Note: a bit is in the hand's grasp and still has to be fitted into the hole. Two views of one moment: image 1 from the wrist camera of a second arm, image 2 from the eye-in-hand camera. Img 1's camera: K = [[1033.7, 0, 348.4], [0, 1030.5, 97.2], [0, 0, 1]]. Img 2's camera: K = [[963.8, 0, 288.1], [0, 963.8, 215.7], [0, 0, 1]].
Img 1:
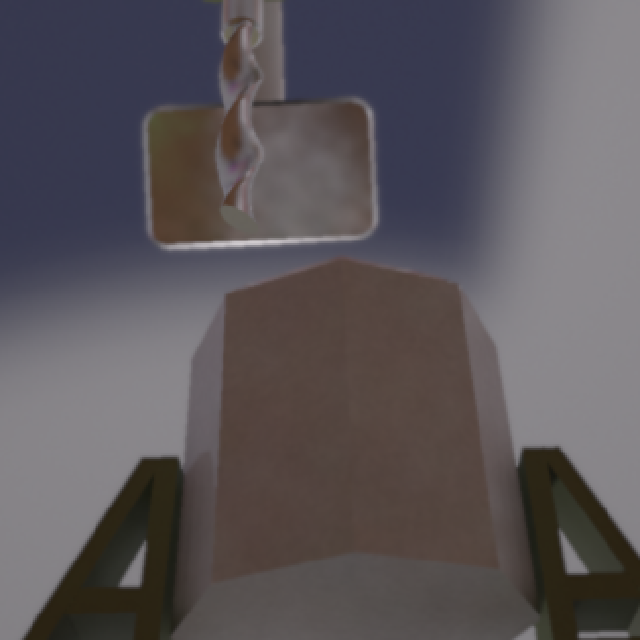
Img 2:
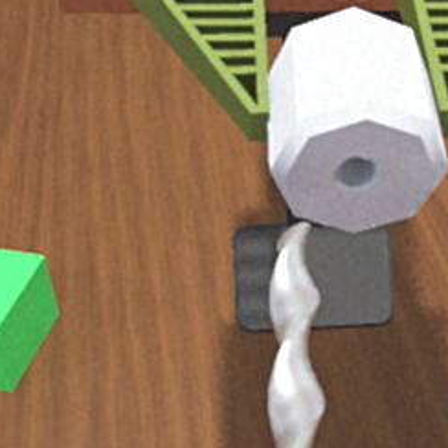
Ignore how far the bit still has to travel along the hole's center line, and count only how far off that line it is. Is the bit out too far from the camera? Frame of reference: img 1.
Yes

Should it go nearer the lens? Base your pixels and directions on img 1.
Yes

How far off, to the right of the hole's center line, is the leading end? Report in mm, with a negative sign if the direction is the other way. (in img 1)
-11.9

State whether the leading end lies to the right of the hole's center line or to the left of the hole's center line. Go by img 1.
left

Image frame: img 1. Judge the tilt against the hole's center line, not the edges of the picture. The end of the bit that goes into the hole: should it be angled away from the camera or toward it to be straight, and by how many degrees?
Away from the camera, 3°

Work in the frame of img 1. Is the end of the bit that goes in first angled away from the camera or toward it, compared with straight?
toward

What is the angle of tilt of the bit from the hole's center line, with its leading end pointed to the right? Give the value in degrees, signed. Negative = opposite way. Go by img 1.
1

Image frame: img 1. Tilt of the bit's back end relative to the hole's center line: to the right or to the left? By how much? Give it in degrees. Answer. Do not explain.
1° left
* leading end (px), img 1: [239, 219]
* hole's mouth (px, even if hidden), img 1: [335, 338]
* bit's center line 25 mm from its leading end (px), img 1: [240, 100]
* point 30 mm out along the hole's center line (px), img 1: [327, 142]
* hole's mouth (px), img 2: [356, 174]
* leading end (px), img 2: [293, 236]
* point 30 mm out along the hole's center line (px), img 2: [371, 300]
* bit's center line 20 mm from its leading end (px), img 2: [295, 337]
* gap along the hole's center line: 27.9 mm
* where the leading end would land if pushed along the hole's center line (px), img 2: [287, 120]
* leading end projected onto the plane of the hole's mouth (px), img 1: [231, 401]
